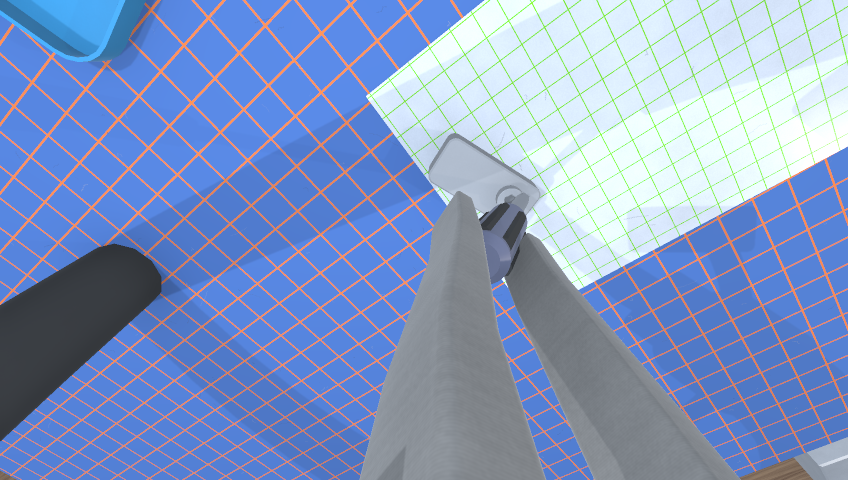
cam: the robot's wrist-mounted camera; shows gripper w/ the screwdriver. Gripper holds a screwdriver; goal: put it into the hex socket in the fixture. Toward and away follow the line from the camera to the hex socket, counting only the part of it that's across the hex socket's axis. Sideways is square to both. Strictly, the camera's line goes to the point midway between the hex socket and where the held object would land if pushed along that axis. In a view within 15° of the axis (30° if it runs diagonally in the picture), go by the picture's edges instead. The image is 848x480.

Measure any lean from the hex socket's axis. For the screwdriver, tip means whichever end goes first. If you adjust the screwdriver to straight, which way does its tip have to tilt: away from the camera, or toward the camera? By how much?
Toward the camera, 18 degrees
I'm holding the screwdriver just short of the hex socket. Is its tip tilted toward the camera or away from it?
Away from the camera.
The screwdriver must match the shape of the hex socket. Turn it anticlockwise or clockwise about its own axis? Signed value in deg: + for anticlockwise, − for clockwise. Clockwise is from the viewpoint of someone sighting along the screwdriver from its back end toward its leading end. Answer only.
0
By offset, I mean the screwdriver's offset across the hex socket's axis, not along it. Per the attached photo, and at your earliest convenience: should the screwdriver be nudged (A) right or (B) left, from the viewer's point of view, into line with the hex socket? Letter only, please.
B
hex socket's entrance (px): (510, 201)
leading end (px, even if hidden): (523, 198)
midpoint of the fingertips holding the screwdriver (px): (486, 234)
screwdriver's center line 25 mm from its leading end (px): (518, 205)
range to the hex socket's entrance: 26.7 cm
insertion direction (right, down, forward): [0.02, -0.44, 0.90]
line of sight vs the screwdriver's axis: 10°
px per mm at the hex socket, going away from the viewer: 1.4
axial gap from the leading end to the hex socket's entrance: 0.0027 m
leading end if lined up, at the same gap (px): (511, 203)
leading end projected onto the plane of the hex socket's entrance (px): (522, 197)
